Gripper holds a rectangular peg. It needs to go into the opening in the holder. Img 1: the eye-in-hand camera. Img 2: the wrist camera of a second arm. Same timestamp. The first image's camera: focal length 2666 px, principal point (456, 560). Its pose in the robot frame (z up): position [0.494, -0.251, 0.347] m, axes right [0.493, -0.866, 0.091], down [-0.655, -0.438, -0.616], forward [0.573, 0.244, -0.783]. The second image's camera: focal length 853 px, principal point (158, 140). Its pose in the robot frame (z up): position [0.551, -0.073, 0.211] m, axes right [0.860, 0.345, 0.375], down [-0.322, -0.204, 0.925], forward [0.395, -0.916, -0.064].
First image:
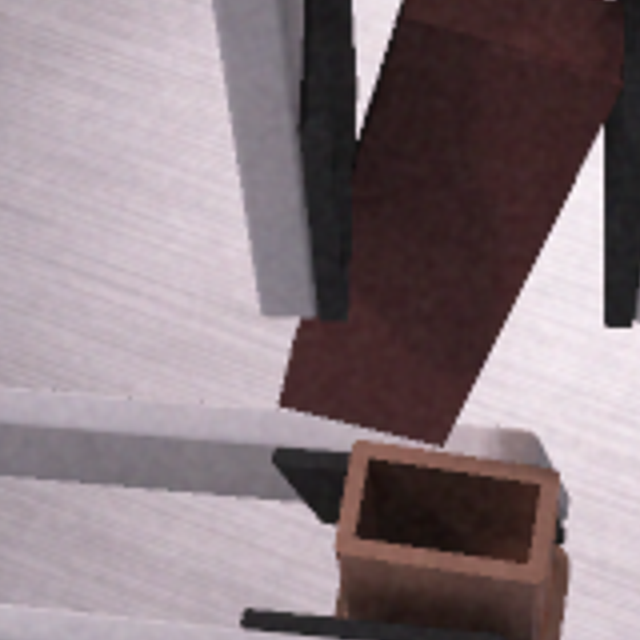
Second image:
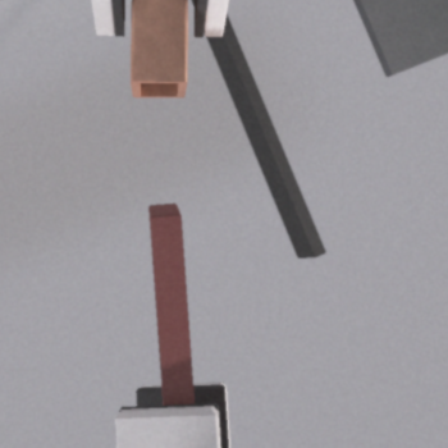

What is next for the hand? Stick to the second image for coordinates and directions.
Swing the rectangular peg's tail end 5 deg left and 11 deg toward the camera, pivoting on its leading end. Move the rectangular peg 1.0 mm left and 5.4 mm away from the camera. Then push it straight in.
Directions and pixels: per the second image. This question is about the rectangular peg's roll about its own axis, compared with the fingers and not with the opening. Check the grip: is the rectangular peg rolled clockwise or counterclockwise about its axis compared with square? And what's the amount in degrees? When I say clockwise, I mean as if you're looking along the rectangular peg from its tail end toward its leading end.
Clockwise, 10 deg
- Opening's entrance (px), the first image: (447, 511)
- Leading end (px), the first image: (366, 397)
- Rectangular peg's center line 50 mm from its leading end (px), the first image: (520, 17)
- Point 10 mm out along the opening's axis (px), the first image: (446, 469)
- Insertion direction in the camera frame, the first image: [0.01, 0.28, 0.96]
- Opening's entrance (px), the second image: (158, 90)
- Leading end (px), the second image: (164, 208)
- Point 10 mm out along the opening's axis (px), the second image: (158, 150)
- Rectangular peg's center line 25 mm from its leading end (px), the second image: (175, 364)
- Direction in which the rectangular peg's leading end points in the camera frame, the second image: [-0.07, -0.99, -0.07]
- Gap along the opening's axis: 19.8 mm
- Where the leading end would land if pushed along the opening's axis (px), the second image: (165, 84)
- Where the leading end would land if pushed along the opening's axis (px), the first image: (378, 486)
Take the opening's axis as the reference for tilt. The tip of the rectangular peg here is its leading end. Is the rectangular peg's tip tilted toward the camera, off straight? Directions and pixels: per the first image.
Yes.
